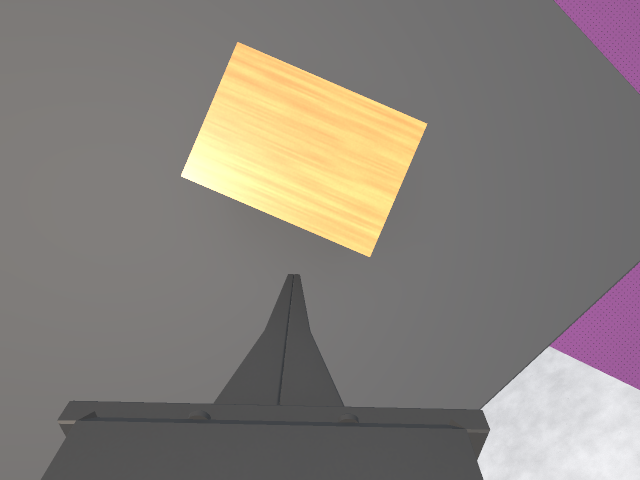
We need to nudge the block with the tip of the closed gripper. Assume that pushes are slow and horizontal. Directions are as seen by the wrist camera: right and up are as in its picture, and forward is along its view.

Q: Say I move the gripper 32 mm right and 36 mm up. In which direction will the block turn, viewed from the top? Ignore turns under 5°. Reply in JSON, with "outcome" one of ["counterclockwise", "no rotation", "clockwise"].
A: {"outcome": "counterclockwise"}

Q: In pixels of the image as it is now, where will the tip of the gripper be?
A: (375, 189)

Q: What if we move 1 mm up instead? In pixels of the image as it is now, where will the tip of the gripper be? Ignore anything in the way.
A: (294, 276)
